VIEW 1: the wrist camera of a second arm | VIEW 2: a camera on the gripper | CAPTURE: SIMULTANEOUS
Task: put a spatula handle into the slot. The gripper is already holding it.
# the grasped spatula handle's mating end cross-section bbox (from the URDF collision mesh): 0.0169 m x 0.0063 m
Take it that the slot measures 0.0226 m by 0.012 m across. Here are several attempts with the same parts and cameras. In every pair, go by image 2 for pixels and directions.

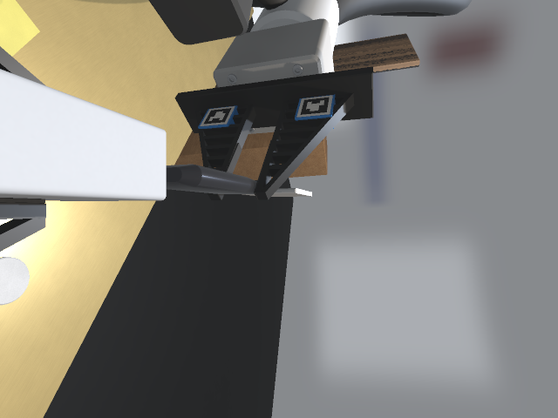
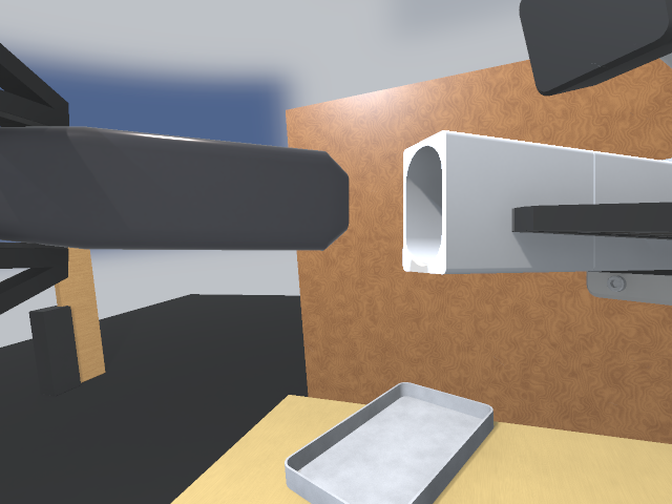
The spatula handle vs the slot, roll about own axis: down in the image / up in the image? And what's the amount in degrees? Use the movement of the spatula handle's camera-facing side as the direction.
0.0°
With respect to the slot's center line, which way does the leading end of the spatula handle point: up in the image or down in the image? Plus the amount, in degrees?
0.0°
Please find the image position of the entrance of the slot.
(422, 206)

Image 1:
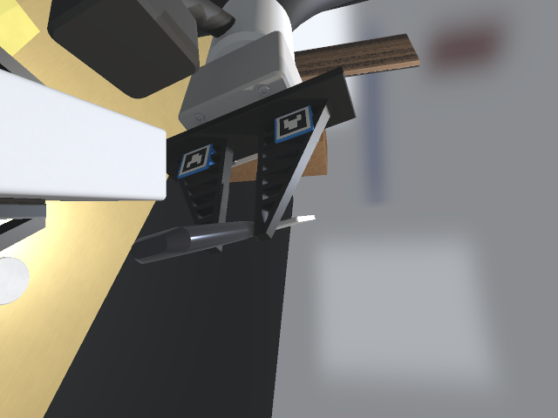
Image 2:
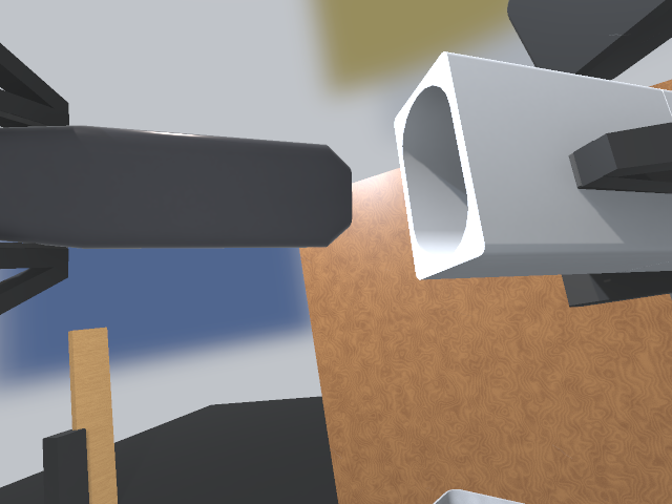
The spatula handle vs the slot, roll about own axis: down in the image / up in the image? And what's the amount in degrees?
15.4° down
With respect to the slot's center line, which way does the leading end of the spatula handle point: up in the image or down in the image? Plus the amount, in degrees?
0.0°
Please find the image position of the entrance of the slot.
(430, 172)

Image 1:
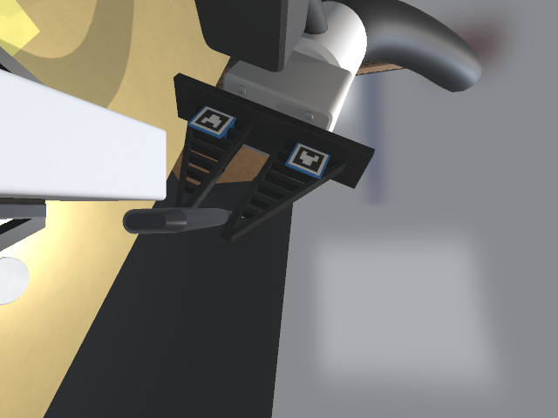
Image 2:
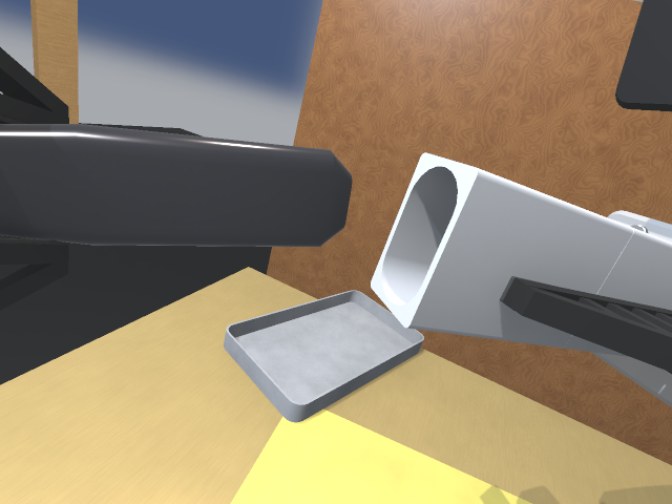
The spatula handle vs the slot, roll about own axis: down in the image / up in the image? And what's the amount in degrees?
2.0° down
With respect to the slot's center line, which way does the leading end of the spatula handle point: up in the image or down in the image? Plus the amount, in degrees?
11.4° up
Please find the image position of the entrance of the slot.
(415, 237)

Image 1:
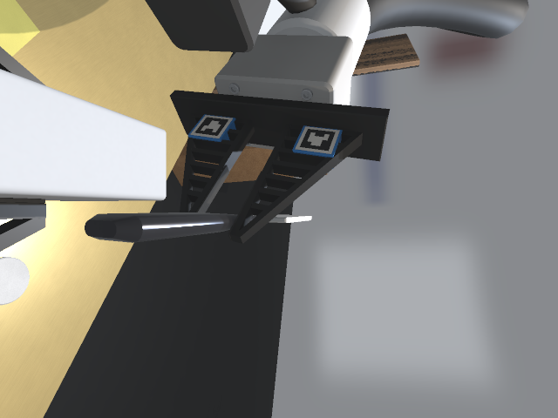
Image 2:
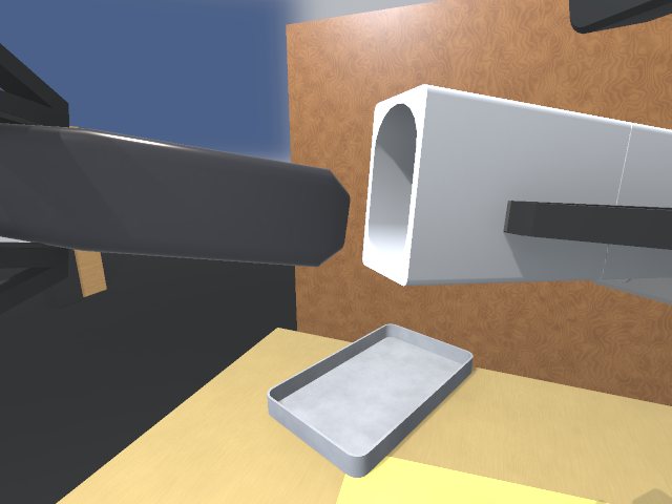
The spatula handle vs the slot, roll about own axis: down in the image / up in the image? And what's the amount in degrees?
1.7° up
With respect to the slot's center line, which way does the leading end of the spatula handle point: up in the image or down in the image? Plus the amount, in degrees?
4.5° down
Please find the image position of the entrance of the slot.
(389, 188)

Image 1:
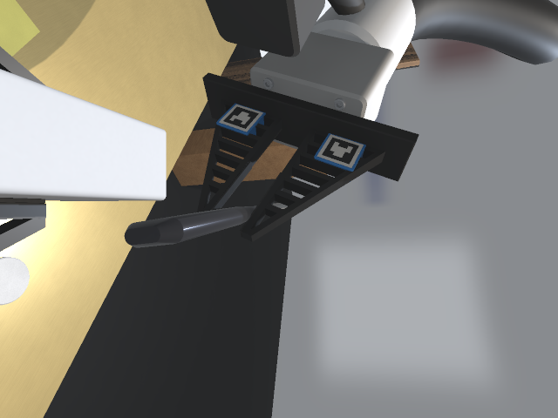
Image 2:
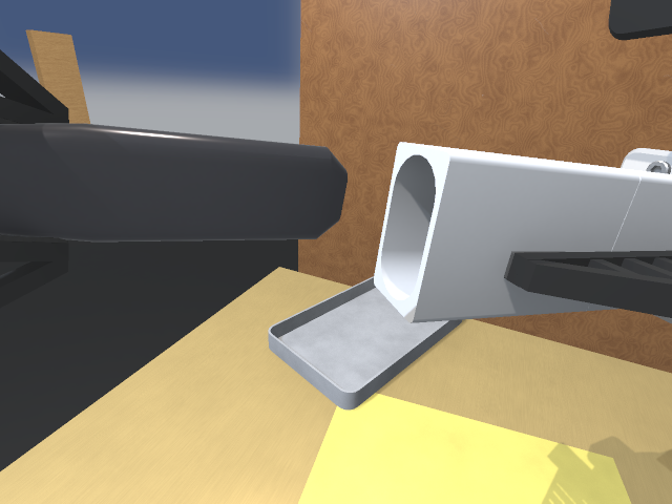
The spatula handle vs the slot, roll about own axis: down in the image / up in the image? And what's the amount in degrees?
7.2° down
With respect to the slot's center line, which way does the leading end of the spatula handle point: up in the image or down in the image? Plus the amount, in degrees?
1.2° up
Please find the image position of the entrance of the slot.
(404, 230)

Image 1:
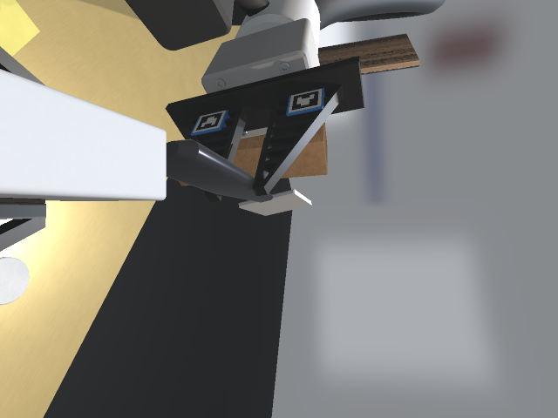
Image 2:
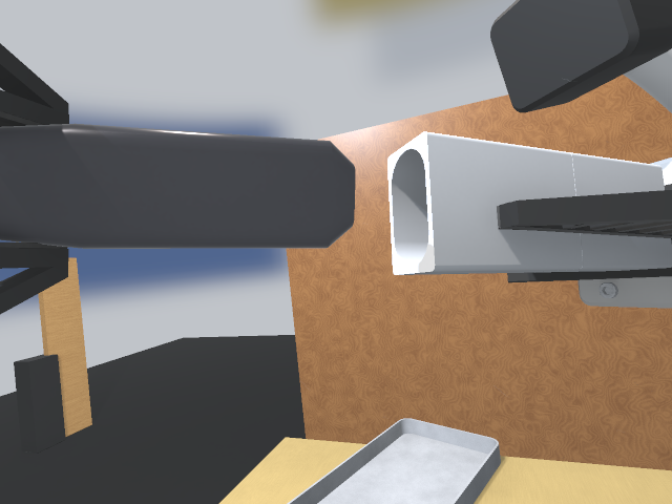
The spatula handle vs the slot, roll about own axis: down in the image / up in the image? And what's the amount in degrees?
12.7° down
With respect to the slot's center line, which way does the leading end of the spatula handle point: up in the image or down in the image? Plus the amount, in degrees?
1.7° up
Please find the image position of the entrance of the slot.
(408, 208)
